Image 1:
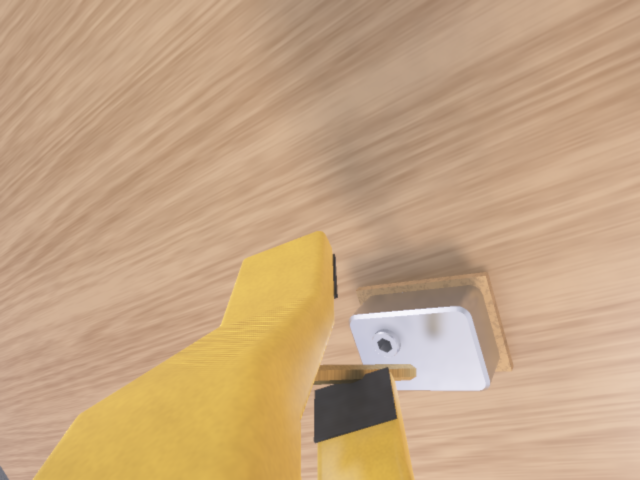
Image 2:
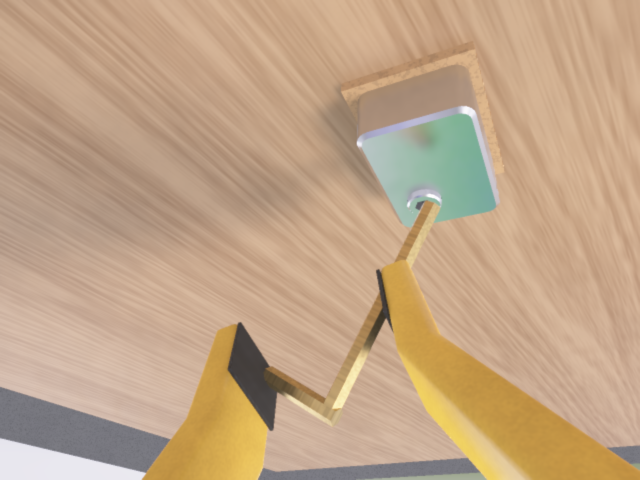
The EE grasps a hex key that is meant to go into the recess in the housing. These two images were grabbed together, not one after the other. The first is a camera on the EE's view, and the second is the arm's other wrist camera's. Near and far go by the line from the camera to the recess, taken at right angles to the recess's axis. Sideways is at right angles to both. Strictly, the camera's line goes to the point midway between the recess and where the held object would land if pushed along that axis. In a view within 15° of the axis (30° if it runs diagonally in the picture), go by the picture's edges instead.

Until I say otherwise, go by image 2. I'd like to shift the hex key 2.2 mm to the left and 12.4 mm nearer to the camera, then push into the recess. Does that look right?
No. That move goes the wrong way. Tilt the hex key's back end 29° to the right and 16° nearer to the camera, pivoting on its tip. Move the hex key 2.2 mm to the left and 12.4 mm further from the camera. Then slide it straight in.
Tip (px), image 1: (411, 372)
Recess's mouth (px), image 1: (384, 345)
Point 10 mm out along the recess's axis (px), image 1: (373, 361)
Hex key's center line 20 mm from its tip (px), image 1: (372, 373)
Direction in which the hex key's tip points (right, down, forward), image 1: [0.67, 0.16, 0.72]
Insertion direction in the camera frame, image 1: [0.48, -0.35, 0.81]
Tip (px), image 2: (432, 204)
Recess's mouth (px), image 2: (424, 205)
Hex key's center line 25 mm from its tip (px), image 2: (390, 288)
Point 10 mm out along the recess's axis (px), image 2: (426, 234)
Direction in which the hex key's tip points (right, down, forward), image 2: [0.46, -0.87, 0.18]
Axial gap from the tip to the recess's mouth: 9.1 mm
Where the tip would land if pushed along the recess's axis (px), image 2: (430, 177)
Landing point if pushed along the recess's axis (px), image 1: (420, 356)
